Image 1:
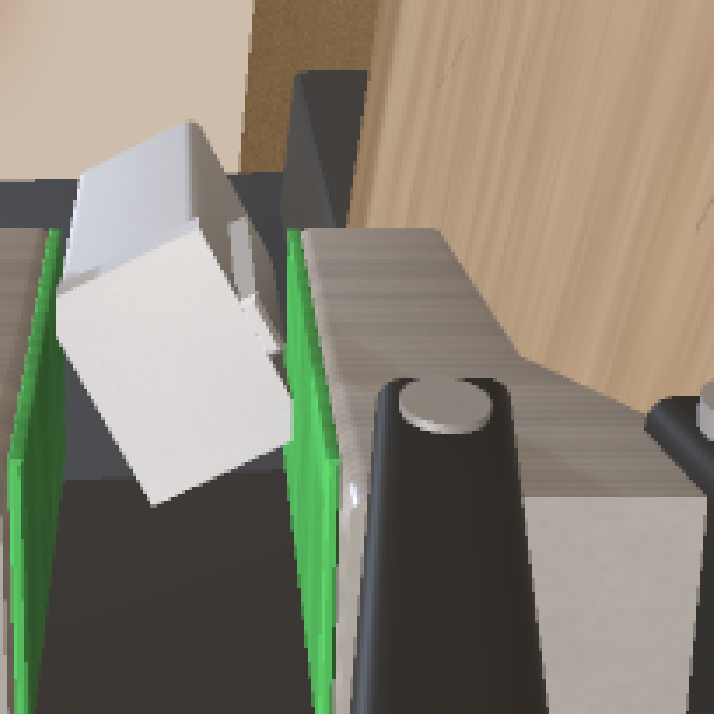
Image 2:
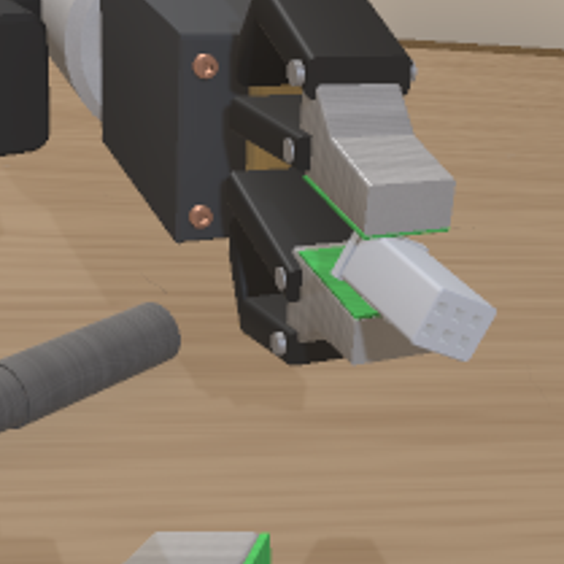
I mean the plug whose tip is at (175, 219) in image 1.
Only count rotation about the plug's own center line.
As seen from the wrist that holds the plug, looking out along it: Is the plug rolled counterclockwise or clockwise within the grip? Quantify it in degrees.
27° counterclockwise

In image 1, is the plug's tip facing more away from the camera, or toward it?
away

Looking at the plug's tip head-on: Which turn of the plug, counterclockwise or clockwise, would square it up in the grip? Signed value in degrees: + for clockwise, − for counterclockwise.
-27
